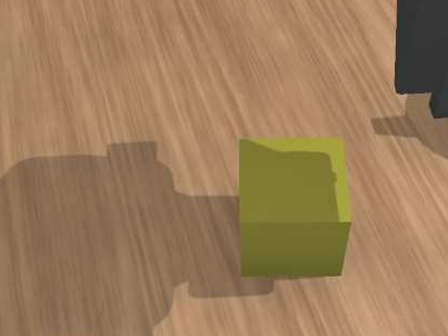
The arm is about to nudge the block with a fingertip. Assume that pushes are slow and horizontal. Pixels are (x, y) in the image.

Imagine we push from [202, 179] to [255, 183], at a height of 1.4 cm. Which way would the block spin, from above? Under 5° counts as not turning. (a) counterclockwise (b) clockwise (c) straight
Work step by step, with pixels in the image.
In the image, it goes mostly right.
The center of mass is at [290, 208]. Projected to the push's height, it's at [289, 222].
The push's line passes above the center of mass.
Pushing right, above the center of mass, turns it clockwise.
Answer: b
